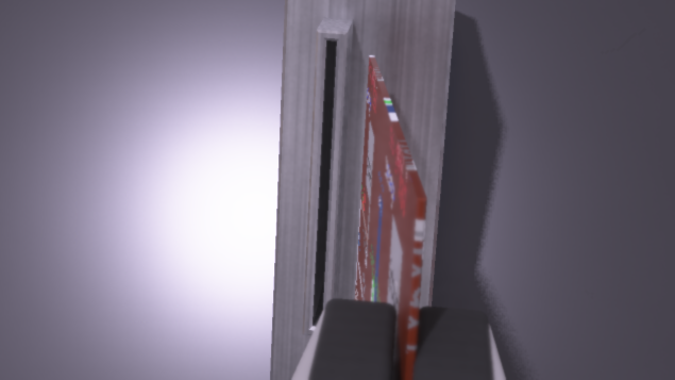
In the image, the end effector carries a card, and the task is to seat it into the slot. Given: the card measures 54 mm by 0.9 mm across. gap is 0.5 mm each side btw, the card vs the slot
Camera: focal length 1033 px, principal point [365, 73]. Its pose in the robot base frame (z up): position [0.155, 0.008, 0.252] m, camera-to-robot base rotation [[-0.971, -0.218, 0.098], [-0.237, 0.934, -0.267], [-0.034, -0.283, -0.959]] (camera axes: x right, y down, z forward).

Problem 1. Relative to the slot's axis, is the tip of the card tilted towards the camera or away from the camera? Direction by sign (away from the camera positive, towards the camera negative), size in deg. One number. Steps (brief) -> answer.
Tip at [362, 205]
30 mm back along its center line: [371, 264]
If it were straight, that would be at [347, 276]
The difference has a component of 16.9 px towards the camera
At about 6.18 px/mm, that's 16.9 / 6.18 = 2.7 mm
Its back end leans asin(2.7 / 30) = 5° that way, so its tip points away from the camera
Final answer: 5

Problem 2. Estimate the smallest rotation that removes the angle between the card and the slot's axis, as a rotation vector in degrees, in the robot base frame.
[-5, 5, -3]

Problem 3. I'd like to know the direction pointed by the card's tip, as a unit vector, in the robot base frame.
[0.18, -0.41, -0.89]

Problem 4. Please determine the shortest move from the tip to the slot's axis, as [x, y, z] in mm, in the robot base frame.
[7.4, 0.1, 0.6]
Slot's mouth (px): [323, 189]
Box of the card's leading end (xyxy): [352, 63, 373, 340]
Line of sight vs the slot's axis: 21 deg
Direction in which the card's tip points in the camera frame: [-0.05, -0.17, 0.98]
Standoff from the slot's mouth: 3.1 mm
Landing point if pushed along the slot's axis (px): [364, 199]
